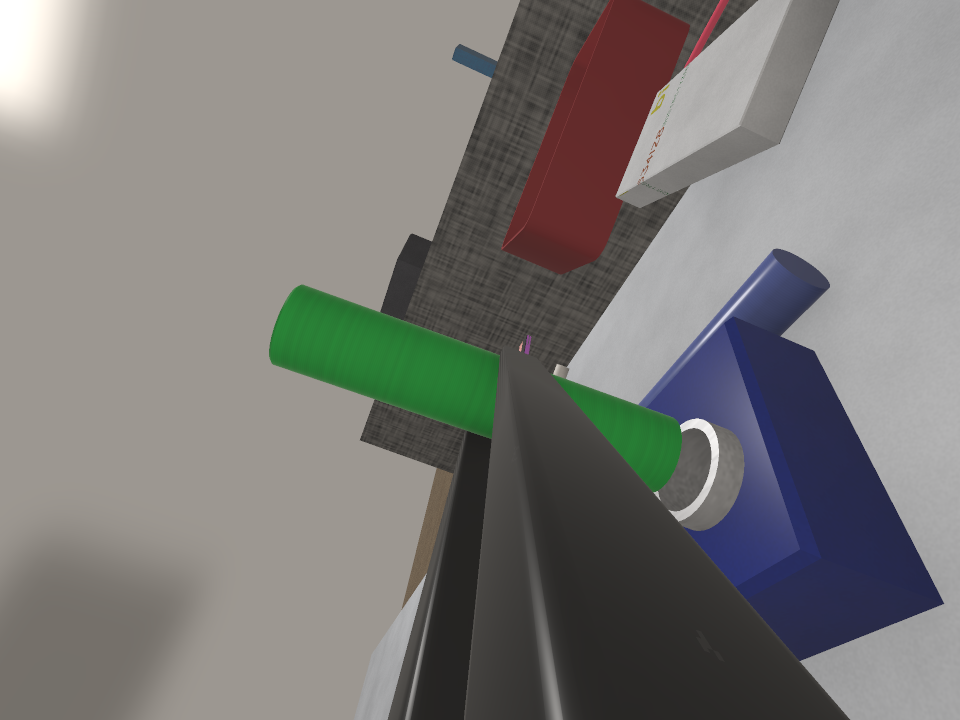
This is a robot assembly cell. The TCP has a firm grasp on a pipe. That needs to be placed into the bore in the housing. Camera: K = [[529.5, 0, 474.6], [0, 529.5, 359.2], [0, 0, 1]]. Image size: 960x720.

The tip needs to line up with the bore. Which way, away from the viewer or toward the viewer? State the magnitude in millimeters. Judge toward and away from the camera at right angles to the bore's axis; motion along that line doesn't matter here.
toward, 3.6 mm
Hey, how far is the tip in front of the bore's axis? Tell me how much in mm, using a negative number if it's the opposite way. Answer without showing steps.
-3.6
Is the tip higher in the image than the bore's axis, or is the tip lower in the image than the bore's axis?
higher
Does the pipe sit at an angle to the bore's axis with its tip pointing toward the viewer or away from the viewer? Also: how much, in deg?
toward, 1°
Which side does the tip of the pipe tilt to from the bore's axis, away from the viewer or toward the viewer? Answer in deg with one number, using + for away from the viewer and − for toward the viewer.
-1
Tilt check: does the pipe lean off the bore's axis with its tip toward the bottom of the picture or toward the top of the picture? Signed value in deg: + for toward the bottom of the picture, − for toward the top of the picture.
-2
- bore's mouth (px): [682, 468]
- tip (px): [658, 454]
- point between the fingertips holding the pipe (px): [499, 394]
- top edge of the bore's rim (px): [697, 428]
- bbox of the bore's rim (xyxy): [657, 428, 711, 511]
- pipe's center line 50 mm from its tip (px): [453, 382]
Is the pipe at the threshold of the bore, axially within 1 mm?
no
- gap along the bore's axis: 4.6 mm
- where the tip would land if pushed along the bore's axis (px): [676, 460]
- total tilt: 2°
